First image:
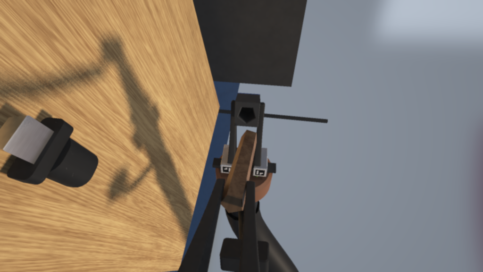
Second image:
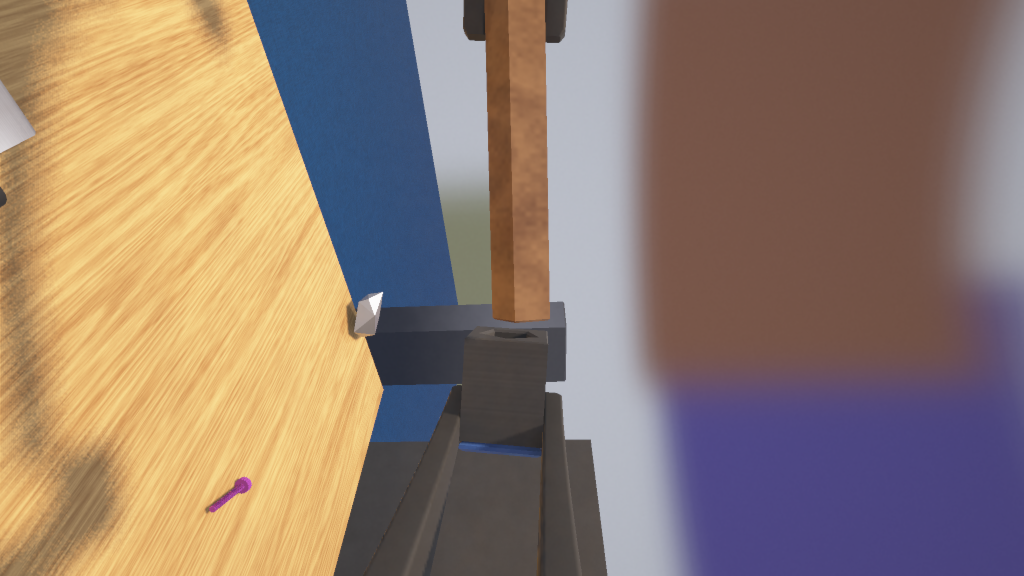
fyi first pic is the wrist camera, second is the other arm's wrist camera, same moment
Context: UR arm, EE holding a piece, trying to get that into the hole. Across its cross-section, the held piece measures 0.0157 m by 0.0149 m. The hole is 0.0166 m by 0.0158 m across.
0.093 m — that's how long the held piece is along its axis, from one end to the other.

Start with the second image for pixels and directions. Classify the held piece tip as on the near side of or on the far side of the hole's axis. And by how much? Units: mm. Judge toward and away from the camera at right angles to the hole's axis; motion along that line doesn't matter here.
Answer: 19.9 mm to the near side

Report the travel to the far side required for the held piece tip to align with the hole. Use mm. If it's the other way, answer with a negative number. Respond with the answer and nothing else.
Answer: 19.9

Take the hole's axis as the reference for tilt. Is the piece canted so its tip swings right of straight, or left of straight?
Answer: Right

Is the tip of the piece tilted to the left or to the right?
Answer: The tip is tilted to the right.

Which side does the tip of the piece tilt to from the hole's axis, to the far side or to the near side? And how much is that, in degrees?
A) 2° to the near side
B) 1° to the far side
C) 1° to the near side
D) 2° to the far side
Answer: D

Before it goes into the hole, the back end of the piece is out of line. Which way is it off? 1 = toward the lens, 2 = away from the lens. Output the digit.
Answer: 1

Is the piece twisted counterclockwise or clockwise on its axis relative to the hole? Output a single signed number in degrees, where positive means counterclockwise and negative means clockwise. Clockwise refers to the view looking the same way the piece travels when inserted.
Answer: -12
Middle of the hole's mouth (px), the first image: (246, 114)
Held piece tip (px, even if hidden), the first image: (249, 136)
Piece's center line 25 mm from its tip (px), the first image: (246, 149)
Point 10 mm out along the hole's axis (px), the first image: (246, 118)
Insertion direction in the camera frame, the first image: [0.09, -0.42, 0.90]
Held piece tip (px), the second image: (523, 318)
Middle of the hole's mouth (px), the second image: (509, 333)
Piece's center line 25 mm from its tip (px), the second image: (521, 225)
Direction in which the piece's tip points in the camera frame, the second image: [0.02, 1.00, 0.08]
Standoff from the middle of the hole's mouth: 7.3 mm
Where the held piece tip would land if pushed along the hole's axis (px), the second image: (521, 345)
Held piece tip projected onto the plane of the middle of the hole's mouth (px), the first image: (250, 133)

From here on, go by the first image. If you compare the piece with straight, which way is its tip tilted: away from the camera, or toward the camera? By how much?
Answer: Toward the camera, 2 degrees

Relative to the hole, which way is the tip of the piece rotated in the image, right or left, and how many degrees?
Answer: Right, 4 degrees

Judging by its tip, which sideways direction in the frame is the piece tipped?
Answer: Right

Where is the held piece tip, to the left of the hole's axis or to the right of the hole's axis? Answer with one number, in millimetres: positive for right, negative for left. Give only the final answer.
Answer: 5.4

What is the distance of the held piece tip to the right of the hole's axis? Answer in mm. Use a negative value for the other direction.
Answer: 5.4
